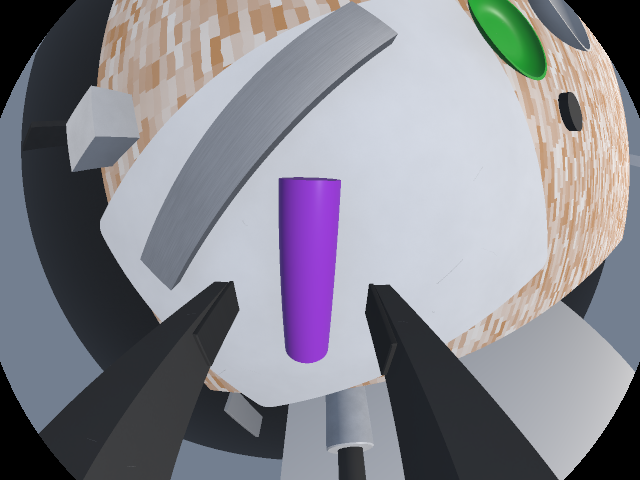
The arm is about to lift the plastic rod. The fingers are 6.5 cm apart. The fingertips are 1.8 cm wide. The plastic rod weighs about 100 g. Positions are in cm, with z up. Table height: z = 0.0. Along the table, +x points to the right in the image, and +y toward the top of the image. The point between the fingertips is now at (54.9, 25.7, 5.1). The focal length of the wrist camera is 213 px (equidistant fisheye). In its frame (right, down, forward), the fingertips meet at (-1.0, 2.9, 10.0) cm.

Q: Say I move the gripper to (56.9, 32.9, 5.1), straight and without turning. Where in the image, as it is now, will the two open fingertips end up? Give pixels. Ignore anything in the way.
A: (264, 142) and (422, 147)

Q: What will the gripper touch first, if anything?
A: Nothing
